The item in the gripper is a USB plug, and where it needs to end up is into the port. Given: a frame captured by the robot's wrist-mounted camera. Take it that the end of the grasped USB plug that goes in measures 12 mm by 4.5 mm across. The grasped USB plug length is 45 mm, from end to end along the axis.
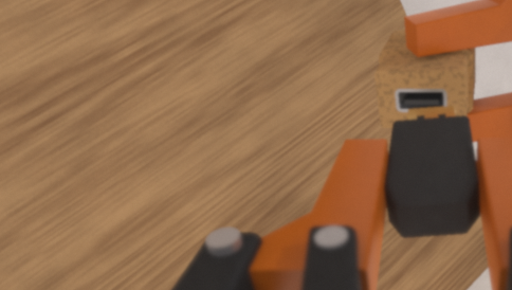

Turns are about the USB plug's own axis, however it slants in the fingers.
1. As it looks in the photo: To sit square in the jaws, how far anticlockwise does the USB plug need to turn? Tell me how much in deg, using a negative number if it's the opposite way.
-4

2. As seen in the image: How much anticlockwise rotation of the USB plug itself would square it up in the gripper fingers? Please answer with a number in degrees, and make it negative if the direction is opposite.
-4
